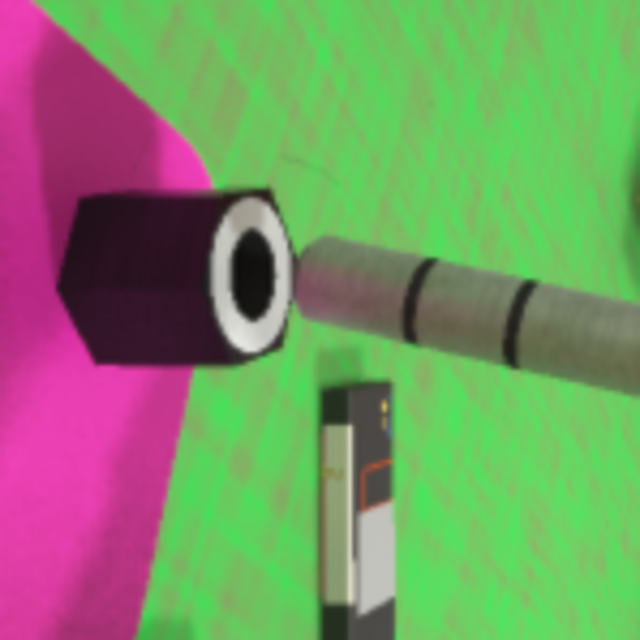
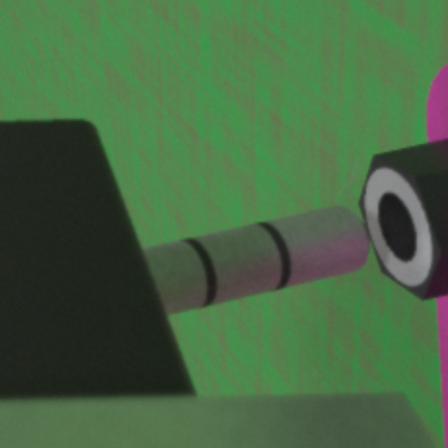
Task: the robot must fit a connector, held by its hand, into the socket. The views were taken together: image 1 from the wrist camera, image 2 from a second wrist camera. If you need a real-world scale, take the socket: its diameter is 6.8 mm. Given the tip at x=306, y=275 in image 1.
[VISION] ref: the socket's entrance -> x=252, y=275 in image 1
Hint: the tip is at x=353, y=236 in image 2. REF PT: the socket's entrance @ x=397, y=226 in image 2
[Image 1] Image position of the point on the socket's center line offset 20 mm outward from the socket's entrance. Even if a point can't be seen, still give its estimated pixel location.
x=514, y=274
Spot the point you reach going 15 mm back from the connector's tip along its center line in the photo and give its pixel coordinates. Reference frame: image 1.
x=500, y=319
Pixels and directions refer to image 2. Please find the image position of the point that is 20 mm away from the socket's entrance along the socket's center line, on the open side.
x=189, y=273
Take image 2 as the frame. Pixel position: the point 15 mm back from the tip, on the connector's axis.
x=211, y=269
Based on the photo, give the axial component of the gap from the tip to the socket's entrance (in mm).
4
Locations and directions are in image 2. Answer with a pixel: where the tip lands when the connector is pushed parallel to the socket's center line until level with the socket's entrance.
x=397, y=226
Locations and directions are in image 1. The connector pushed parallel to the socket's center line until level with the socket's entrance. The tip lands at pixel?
x=252, y=275
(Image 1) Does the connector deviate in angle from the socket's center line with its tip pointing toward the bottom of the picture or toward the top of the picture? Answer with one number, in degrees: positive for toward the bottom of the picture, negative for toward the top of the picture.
-12
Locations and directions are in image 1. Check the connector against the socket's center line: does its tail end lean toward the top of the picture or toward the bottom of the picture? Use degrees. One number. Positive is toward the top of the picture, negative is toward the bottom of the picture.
-12
